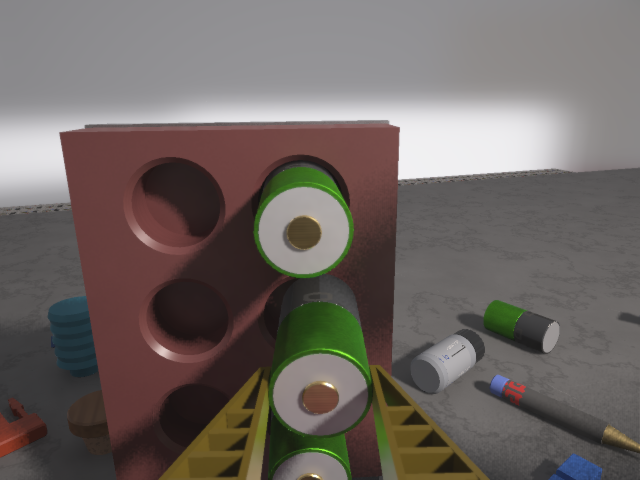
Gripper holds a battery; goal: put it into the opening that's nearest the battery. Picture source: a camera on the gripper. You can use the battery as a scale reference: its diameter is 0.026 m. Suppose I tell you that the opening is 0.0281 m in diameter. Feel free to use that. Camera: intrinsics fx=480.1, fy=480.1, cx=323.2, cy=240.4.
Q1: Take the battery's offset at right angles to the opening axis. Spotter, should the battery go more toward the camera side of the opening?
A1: No
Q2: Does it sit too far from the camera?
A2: No.
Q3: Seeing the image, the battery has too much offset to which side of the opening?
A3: The right
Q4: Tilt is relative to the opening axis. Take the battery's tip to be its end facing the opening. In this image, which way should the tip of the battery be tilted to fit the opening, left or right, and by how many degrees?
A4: Left, 3 degrees
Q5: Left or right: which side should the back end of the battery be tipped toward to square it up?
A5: Right
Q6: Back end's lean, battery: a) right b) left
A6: b
